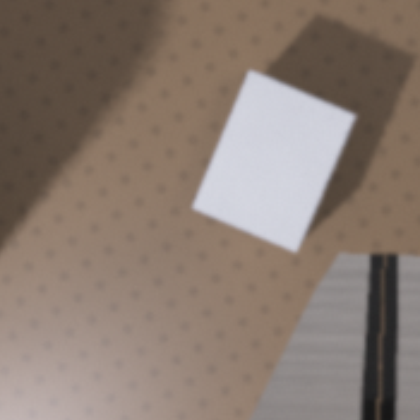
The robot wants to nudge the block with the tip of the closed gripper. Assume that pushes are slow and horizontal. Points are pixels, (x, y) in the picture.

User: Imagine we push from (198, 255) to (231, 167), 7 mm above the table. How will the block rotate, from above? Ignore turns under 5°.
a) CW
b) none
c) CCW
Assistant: a

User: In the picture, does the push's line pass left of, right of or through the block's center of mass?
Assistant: Left of it
